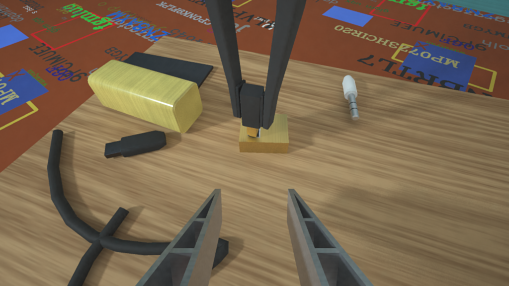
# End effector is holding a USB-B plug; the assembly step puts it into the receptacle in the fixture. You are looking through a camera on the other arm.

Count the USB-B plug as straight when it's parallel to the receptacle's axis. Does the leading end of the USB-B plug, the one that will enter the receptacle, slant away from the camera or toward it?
away
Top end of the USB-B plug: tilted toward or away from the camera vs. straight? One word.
toward
